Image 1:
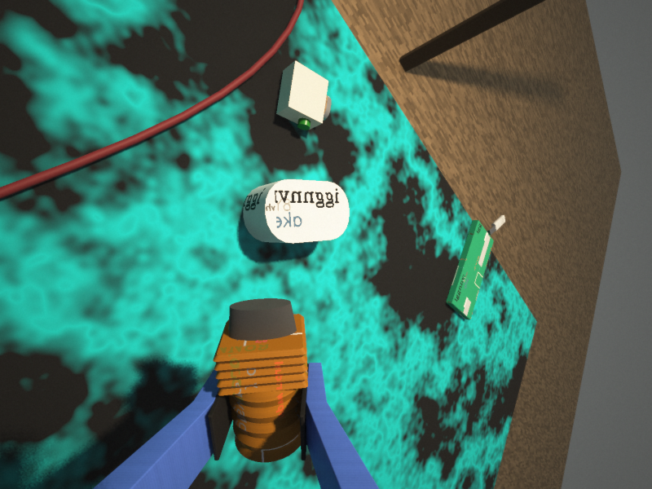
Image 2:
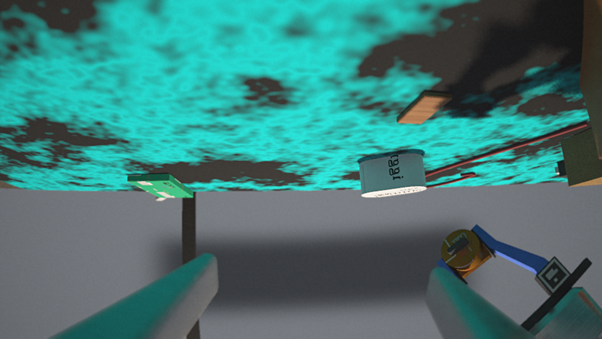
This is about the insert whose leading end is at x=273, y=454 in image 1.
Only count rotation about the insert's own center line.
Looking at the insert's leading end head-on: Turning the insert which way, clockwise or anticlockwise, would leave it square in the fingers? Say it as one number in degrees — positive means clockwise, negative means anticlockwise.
-7

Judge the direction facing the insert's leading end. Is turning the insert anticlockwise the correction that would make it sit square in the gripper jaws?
yes

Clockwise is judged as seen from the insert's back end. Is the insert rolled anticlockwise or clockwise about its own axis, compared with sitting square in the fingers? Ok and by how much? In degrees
anticlockwise, 7 degrees
